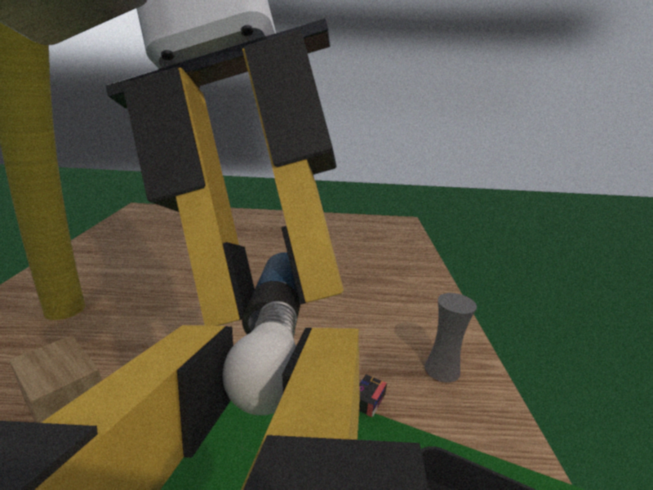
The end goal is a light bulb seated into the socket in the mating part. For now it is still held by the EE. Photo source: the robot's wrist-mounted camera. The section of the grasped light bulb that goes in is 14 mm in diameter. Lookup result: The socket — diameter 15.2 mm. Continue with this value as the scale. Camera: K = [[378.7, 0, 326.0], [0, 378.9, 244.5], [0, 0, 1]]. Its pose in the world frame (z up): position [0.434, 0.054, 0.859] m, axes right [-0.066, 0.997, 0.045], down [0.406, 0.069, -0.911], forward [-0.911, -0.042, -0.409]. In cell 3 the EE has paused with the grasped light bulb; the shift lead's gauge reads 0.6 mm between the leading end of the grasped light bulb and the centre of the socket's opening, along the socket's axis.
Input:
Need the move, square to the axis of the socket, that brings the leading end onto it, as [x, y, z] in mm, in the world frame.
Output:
[-0.1, -3.8, -4.5]
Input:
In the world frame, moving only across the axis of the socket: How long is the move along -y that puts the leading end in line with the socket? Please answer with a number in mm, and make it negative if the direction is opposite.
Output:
3.8
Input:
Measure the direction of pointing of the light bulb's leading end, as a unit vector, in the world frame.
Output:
[-1.00, -0.04, -0.03]
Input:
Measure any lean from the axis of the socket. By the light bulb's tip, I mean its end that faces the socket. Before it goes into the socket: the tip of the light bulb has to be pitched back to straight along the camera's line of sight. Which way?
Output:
Toward the lens
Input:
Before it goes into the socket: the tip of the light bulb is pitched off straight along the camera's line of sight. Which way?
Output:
Away from the lens
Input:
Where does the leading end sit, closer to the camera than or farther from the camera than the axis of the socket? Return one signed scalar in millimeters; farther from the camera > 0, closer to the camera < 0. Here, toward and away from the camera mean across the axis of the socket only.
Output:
-5.3
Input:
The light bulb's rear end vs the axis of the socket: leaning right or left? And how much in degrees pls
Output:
1° right
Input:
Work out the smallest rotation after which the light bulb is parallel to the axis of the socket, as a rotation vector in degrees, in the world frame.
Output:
[0, 3, -2]
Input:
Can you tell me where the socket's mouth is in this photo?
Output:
(268,324)
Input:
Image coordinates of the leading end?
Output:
(278,316)
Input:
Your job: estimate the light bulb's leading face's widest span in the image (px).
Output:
37
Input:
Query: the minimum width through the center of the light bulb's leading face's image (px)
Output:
31
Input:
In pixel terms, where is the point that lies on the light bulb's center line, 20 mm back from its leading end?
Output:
(269,351)
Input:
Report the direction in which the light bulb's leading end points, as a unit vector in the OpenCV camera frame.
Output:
[0.02, -0.38, 0.93]
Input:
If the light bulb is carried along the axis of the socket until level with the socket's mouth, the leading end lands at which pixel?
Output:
(278,315)
